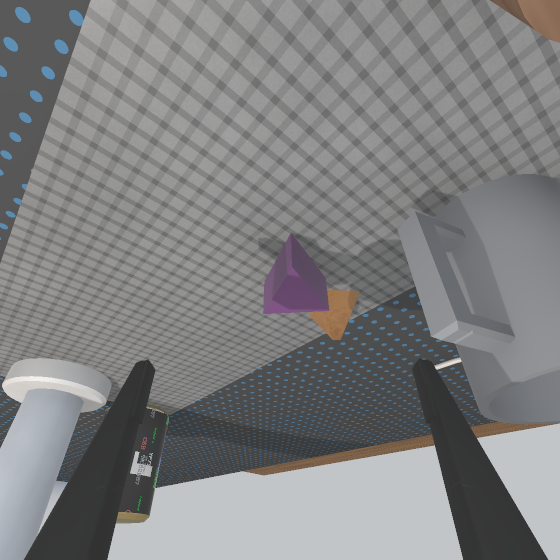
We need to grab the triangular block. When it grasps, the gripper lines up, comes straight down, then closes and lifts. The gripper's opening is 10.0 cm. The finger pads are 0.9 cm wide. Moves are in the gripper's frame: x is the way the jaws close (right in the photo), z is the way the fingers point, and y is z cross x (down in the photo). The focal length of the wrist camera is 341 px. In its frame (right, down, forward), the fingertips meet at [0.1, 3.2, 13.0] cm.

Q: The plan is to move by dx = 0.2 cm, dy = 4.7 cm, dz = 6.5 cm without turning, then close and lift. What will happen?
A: It's held firmly, and lifts cleanly.
